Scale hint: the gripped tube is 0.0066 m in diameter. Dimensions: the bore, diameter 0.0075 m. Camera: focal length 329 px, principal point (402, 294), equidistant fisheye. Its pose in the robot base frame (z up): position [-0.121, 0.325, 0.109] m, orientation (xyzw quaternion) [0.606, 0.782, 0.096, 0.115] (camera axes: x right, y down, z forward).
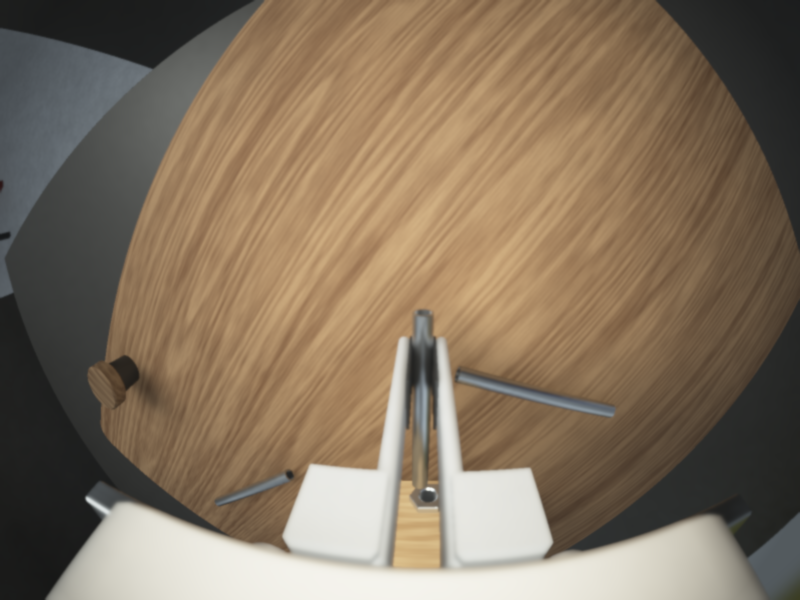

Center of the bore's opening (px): (428, 495)
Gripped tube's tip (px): (419, 483)

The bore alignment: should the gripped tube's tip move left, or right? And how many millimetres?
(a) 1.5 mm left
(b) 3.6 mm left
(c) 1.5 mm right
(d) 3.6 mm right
d

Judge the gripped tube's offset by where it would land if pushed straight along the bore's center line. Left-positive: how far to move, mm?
-3.6 mm

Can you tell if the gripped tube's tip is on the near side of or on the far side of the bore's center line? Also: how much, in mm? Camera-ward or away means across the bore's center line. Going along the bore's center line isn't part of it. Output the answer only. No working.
Near side, 1.5 mm

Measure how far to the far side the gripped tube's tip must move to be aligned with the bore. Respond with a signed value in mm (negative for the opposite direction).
+1.5

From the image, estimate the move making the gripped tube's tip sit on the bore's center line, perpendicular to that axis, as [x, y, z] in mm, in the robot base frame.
[-1.0, 3.5, -1.5]

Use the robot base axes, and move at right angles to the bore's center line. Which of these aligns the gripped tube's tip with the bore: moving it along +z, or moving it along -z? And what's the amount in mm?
-z, 1.5 mm
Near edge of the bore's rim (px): (428, 501)
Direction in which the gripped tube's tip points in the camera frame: [0.01, 0.95, 0.30]
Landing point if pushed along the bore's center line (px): (419, 497)
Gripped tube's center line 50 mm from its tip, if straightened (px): (418, 385)

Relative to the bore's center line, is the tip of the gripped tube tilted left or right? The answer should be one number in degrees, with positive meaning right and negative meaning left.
-1

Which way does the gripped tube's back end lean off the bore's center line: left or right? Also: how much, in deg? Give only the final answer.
Right, 1°
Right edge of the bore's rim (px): (436, 495)

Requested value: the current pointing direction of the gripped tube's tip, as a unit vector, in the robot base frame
[0.97, 0.25, -0.01]
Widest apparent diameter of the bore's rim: 17 px
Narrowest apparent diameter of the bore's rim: 13 px
